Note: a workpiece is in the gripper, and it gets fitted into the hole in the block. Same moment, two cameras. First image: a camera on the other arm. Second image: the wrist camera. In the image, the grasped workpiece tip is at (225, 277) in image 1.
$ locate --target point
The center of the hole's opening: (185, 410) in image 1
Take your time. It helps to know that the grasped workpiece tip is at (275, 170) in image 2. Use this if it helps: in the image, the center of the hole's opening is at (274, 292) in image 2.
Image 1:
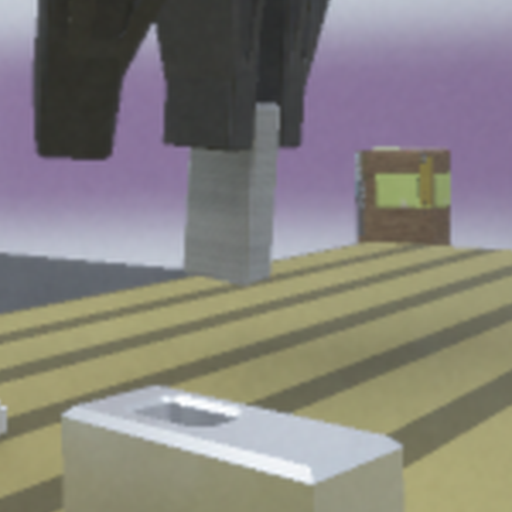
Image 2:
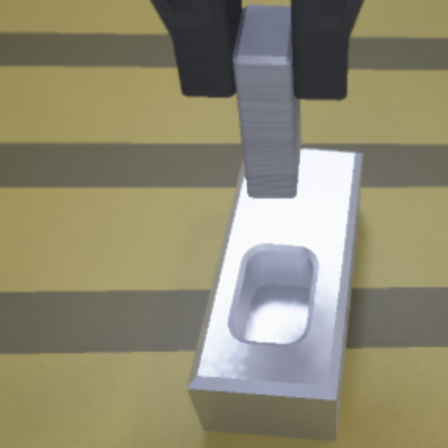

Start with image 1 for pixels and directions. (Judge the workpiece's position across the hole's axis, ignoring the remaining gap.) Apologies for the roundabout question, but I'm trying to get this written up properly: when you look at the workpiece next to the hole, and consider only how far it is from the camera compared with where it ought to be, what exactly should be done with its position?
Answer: Move it farther from the camera
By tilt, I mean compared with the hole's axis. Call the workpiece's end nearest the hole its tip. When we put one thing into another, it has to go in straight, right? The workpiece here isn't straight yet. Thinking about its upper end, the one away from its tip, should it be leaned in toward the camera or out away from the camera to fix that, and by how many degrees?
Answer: Out away from the camera, 3 degrees.
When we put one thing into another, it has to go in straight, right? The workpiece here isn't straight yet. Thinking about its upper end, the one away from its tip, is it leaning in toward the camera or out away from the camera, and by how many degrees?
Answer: In toward the camera, 3 degrees.
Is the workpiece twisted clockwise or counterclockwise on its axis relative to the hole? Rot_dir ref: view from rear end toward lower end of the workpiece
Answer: counterclockwise
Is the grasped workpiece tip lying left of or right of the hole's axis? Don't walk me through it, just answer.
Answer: right
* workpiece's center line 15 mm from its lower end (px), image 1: (230, 203)
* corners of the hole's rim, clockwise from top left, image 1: (123, 408), (170, 395), (248, 413), (201, 427)
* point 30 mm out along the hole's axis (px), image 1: (182, 267)
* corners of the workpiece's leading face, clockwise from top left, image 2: (259, 145), (297, 145), (292, 198), (252, 197)
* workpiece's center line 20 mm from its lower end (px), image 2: (270, 96)
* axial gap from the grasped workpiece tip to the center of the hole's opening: 29.0 mm
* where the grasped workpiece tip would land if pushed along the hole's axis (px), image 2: (283, 246)
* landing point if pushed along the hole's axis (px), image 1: (228, 421)
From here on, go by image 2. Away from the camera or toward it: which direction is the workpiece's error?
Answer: Away from the camera.
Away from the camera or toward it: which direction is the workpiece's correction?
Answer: Toward the camera.
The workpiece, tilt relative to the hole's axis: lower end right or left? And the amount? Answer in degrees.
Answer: 1° left
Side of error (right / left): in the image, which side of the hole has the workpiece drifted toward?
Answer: Right
